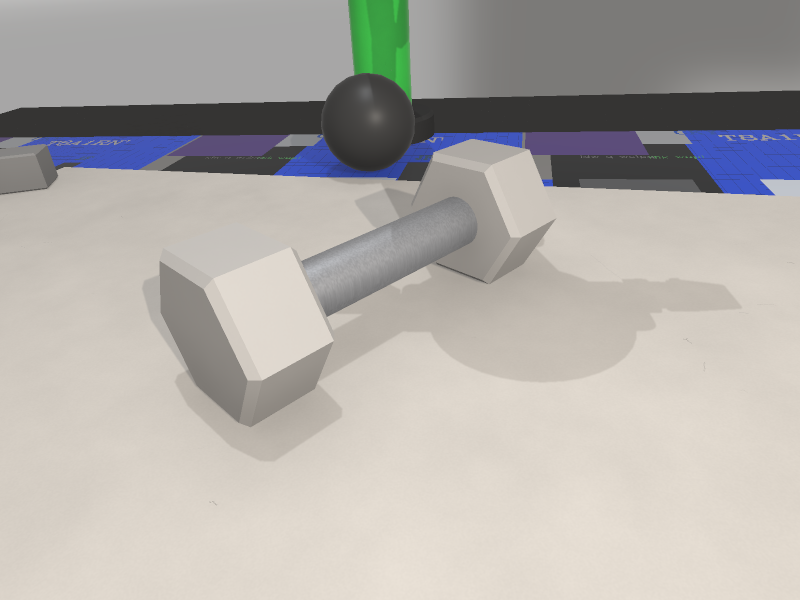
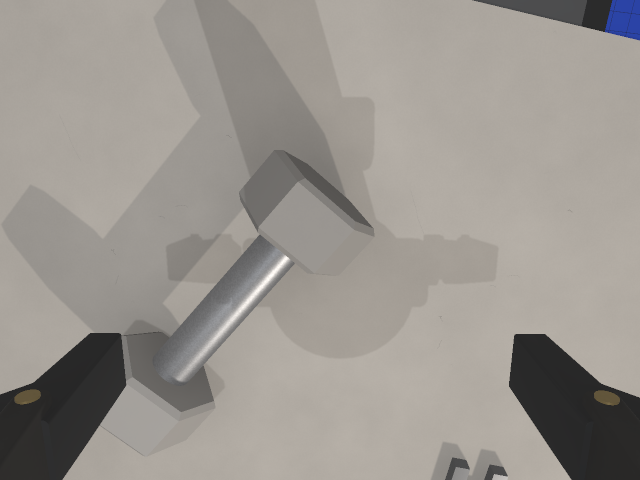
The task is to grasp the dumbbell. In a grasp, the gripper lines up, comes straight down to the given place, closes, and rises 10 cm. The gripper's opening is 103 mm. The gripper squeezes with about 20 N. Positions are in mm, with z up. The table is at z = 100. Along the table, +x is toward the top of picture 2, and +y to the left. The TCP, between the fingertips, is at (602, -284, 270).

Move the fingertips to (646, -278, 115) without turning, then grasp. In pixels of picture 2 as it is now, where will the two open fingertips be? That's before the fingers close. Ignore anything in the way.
(208, 143) and (404, 144)

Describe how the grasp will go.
A finger catches its edge, and pushes it aside.
